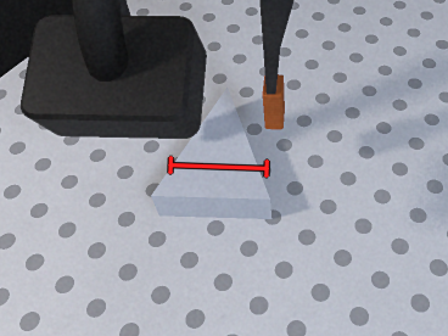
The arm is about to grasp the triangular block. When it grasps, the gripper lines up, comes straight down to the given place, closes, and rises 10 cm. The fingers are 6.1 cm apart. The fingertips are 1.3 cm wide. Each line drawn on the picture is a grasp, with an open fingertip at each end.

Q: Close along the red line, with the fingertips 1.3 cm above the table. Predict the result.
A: It's held firmly, and lifts cleanly.
